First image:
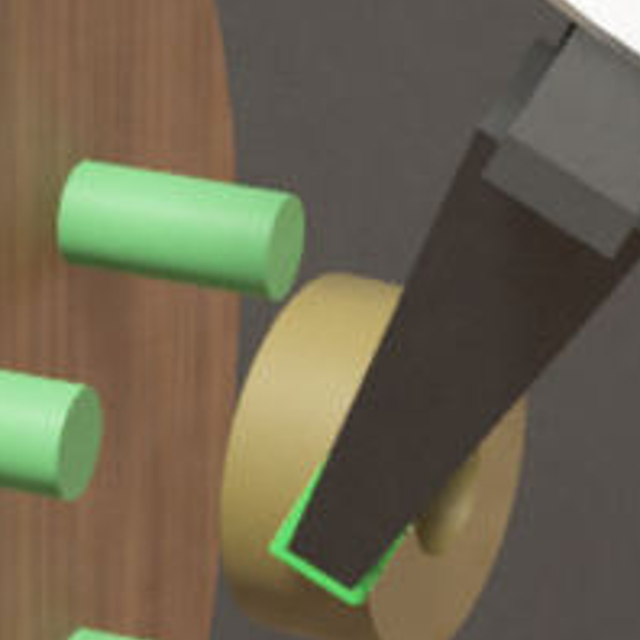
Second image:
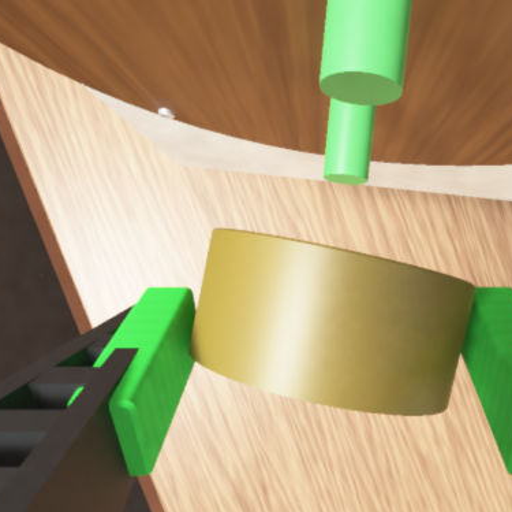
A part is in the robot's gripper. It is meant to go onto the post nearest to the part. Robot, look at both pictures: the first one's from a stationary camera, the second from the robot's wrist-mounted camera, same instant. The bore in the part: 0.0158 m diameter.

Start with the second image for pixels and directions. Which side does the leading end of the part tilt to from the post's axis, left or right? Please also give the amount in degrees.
Right, 6 deg
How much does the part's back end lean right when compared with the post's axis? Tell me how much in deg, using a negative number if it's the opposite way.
-6
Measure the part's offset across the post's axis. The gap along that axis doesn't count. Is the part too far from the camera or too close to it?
Too close to the camera, by 4.1 mm.
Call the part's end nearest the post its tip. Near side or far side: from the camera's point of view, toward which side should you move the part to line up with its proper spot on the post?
Far side
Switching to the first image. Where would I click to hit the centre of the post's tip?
(79, 443)
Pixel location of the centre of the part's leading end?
(302, 449)
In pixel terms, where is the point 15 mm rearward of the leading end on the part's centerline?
(429, 479)
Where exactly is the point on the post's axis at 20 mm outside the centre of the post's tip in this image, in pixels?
(250, 475)
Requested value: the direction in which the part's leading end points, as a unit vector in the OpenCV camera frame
[-0.88, -0.22, 0.42]
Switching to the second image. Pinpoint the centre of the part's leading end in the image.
(343, 259)
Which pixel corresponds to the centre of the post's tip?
(360, 89)
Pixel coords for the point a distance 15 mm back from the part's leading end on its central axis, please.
(322, 358)
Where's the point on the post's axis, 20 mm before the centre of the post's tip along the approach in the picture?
(346, 223)
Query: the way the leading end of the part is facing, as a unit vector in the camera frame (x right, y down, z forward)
[0.21, -0.97, -0.07]
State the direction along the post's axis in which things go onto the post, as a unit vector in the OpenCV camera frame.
[0.10, -0.99, -0.07]
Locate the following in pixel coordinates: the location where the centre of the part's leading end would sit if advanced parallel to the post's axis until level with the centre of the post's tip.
(362, 78)
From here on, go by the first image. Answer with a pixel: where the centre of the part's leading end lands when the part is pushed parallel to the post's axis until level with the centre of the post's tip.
(79, 408)
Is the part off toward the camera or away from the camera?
toward the camera
